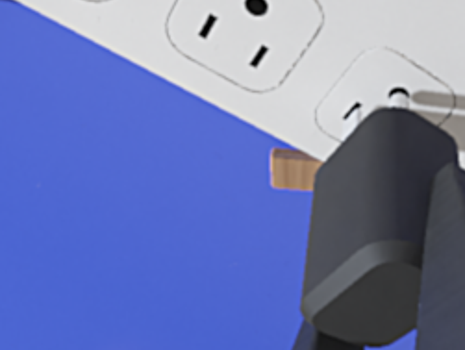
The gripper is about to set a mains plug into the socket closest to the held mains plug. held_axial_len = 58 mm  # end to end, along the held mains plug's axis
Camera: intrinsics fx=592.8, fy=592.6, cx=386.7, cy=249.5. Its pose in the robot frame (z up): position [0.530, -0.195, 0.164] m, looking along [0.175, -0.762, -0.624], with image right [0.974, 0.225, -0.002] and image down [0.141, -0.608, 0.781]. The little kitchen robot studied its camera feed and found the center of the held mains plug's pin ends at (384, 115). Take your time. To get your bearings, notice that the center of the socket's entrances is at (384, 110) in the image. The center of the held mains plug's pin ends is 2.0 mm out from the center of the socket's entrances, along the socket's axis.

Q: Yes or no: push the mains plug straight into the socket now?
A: Yes. It's lined up and straight, so slide it straight in.
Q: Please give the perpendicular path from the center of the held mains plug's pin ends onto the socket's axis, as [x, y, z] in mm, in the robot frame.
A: [-0.1, 0.0, 0.0]
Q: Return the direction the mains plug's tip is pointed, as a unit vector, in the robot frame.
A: [0.00, 0.00, -1.00]
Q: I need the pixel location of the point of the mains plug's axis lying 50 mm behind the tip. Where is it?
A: (383, 276)
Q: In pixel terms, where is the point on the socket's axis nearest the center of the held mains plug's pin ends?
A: (384, 115)
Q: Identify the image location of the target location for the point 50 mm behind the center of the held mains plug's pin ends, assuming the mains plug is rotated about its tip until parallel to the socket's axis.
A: (383, 276)
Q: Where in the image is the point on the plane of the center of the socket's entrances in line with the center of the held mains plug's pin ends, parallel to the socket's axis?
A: (384, 110)
